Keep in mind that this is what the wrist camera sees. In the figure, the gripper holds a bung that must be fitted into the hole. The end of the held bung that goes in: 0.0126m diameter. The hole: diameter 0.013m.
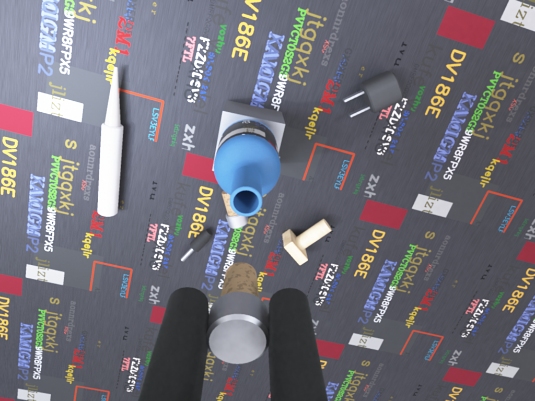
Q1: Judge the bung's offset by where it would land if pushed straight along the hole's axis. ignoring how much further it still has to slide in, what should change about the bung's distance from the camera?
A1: make it farther
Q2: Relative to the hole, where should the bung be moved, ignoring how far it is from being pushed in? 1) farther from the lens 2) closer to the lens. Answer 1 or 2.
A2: 1
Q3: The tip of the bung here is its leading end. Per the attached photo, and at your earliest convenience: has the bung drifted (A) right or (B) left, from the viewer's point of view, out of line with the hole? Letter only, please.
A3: B
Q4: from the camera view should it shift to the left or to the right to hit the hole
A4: to the right
